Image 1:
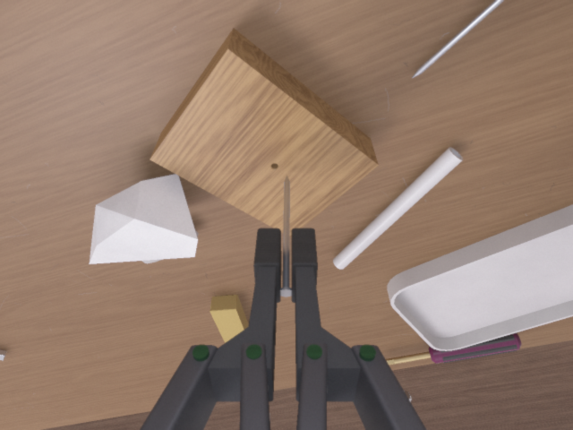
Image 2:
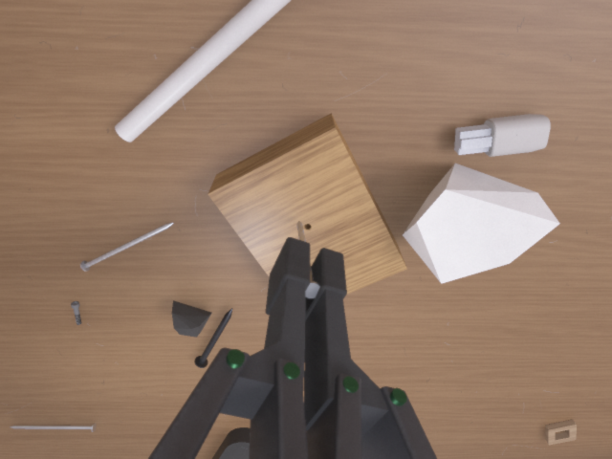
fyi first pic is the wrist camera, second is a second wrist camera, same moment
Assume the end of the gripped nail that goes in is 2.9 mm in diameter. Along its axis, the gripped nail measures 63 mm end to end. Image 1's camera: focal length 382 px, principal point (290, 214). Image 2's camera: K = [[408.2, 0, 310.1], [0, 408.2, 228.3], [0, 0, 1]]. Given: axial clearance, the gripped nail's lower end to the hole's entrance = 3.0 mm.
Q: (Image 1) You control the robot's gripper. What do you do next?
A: Swing the gripped nail's back end 8.0° towards the camera, pivoting on its leading end. Move the gripped nail 6.0 mm left and 3.1 mm towards the camera. Then guide it straight in.
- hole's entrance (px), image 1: (274, 166)
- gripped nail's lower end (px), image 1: (287, 175)
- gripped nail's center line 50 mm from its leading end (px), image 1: (286, 264)
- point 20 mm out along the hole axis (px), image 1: (274, 193)
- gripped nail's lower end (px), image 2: (299, 221)
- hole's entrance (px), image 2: (307, 227)
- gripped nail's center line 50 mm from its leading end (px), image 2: (308, 272)
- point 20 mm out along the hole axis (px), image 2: (308, 249)
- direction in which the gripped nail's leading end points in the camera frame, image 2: [-0.10, -0.40, 0.91]
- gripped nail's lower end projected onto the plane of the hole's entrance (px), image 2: (299, 218)
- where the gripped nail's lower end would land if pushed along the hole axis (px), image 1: (286, 171)
